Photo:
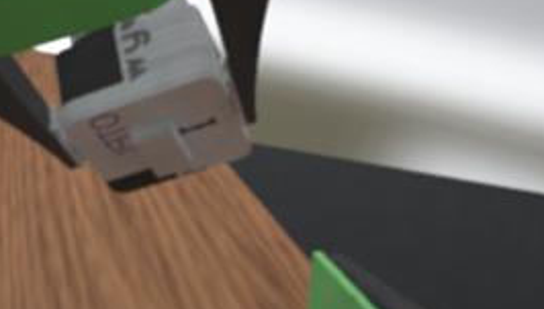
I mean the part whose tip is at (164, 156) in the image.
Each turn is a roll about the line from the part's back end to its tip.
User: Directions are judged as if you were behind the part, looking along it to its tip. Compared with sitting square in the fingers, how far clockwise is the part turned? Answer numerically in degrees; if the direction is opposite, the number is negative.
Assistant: 4.5
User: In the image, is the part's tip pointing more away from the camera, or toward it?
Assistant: toward
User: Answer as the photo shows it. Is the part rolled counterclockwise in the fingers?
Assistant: yes
